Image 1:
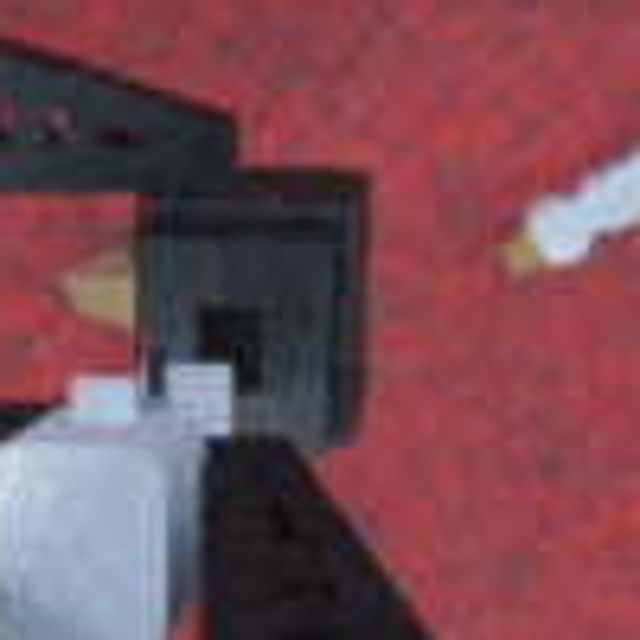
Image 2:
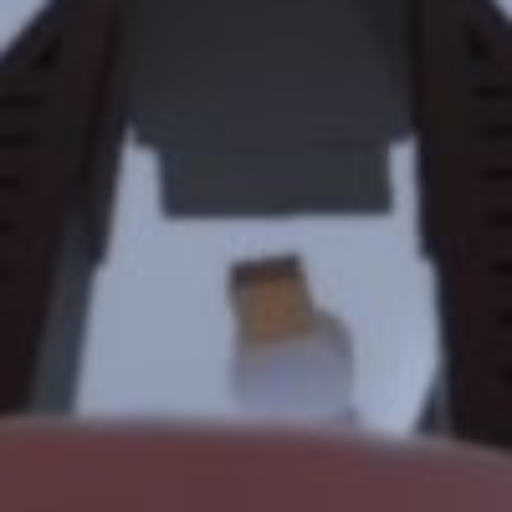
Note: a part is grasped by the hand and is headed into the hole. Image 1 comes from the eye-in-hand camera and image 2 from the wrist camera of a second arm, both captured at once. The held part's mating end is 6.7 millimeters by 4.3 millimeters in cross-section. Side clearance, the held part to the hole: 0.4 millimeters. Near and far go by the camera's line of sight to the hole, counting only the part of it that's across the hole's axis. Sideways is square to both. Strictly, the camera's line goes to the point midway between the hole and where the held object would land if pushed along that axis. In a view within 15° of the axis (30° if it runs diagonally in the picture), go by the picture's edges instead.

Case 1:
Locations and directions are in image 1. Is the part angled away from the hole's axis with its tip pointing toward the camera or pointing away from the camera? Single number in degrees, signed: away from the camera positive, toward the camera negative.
+9
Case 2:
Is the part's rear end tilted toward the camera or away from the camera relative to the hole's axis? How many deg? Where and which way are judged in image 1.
Toward, 9°
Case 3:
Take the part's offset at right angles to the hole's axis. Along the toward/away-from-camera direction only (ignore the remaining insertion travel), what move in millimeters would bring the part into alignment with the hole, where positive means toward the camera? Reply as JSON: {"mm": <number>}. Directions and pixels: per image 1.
{"mm": 2.1}
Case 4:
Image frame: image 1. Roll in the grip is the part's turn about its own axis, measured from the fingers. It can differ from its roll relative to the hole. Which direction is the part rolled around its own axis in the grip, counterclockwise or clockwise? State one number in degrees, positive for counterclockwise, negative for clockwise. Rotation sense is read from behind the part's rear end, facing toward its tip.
-2
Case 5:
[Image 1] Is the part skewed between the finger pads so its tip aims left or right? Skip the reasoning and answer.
Right
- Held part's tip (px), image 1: (208, 415)
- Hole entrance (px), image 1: (229, 350)
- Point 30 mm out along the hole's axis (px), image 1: (165, 473)
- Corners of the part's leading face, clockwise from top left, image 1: (183, 373), (236, 375), (234, 456), (181, 454)
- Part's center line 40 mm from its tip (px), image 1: (108, 518)
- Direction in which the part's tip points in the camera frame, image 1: [0.13, -0.08, 0.99]
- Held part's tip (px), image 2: (262, 269)
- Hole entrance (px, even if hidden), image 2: (281, 169)
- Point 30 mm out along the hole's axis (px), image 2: (300, 433)
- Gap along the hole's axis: 10.5 mm
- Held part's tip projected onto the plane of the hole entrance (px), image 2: (255, 170)
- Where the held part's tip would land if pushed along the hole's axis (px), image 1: (228, 375)
